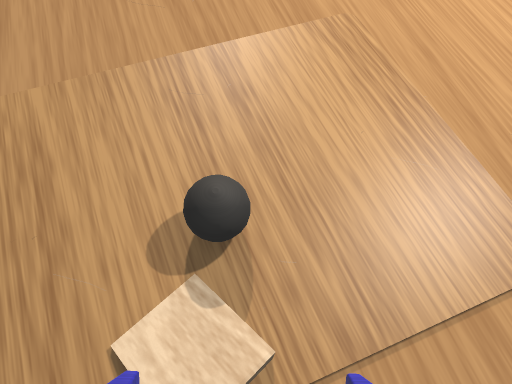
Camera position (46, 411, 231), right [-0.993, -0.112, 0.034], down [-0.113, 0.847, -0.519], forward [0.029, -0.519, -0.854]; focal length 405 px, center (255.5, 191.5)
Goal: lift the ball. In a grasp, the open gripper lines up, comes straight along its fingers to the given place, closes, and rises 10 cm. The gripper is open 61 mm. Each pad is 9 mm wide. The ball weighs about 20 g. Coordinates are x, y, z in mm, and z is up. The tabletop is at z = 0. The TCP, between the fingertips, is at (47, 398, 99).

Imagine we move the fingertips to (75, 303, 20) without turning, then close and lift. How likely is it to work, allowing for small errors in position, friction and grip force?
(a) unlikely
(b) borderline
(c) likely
c

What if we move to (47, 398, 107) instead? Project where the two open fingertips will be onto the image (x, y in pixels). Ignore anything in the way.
(133, 378) and (351, 381)

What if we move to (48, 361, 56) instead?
(179, 302) and (320, 304)
